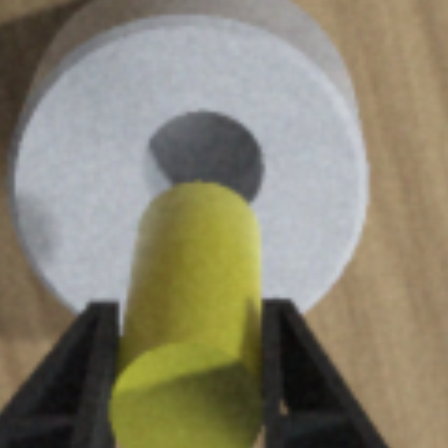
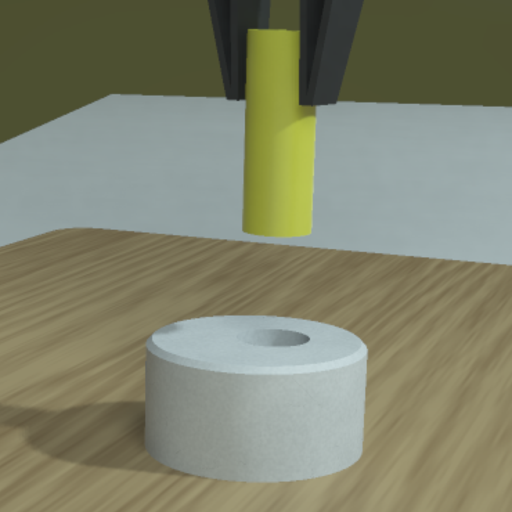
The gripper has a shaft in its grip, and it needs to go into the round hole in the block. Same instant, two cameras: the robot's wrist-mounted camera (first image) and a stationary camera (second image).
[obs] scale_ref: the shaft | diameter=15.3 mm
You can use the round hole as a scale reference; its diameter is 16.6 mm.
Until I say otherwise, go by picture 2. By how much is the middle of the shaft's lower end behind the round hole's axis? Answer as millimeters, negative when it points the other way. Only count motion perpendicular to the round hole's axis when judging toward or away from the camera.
0.0
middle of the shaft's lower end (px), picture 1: x=198, y=240
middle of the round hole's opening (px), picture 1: x=203, y=168
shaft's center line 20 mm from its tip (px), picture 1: x=193, y=311
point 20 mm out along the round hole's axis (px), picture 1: x=199, y=226
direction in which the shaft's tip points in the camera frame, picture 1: [-0.01, -0.31, 0.95]
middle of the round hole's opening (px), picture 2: x=273, y=337
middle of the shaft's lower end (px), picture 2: x=276, y=231
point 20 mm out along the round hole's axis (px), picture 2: x=276, y=249
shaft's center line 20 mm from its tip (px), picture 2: x=279, y=139
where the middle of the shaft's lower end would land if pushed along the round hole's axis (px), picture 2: x=273, y=337
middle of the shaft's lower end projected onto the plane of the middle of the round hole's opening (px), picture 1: x=203, y=169
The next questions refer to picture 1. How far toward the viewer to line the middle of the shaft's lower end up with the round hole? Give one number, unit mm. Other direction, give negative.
0.1
